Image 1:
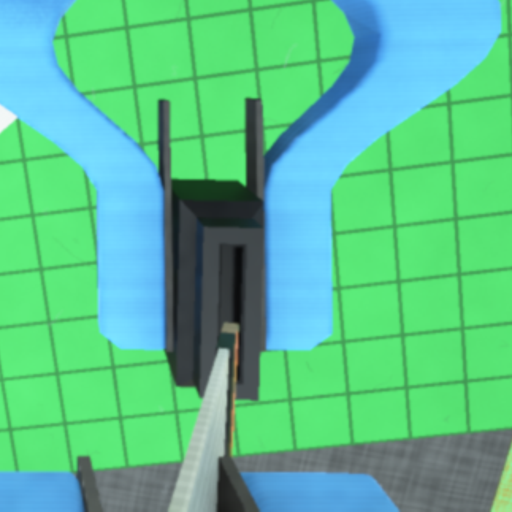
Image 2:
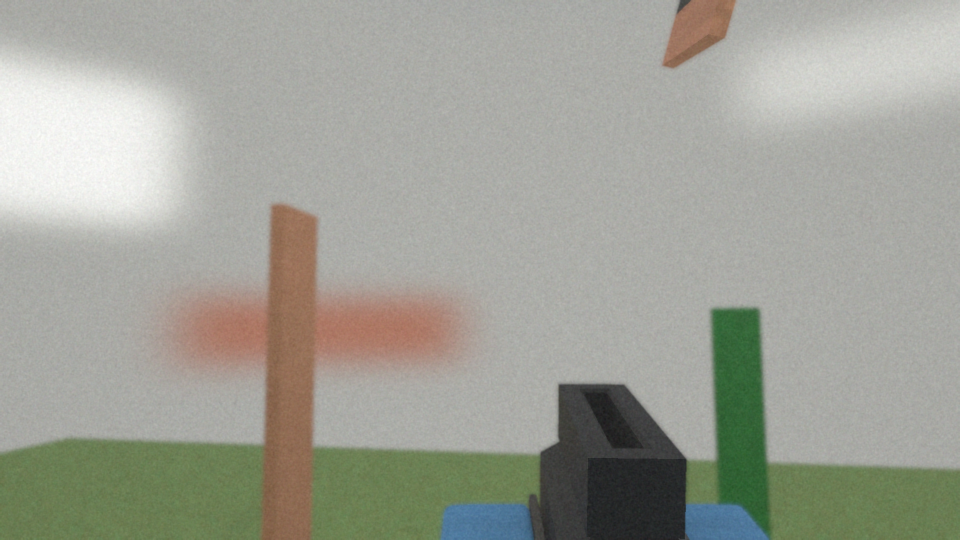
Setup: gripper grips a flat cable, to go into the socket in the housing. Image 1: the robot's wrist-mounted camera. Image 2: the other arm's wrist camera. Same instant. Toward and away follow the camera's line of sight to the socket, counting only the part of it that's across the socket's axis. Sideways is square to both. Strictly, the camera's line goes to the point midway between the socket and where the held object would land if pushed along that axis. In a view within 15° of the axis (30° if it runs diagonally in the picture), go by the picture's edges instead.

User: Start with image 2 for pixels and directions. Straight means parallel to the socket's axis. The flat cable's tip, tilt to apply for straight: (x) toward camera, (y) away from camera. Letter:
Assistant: x

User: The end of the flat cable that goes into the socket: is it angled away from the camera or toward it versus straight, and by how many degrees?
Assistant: Away from the camera, 4.1°

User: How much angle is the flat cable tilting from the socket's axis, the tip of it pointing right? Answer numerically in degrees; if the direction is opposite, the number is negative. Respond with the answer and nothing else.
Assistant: -14.3

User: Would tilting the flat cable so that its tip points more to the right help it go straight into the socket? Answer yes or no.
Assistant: yes
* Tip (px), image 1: (227, 410)
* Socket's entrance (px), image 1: (231, 314)
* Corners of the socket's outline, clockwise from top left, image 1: (222, 246), (243, 247), (240, 381), (219, 380)
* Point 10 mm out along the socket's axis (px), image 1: (251, 346)
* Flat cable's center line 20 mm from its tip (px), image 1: (208, 505)
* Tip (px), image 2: (688, 54)
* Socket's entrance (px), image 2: (609, 413)
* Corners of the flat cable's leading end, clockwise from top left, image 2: (661, 66), (708, 34), (725, 37), (673, 68)
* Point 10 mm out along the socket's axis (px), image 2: (611, 282)
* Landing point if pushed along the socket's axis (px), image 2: (679, 416)
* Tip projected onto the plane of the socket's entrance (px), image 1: (180, 306)

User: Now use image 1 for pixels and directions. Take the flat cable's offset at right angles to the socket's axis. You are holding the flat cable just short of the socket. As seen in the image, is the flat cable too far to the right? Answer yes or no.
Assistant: No

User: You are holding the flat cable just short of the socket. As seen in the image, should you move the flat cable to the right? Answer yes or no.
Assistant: Yes
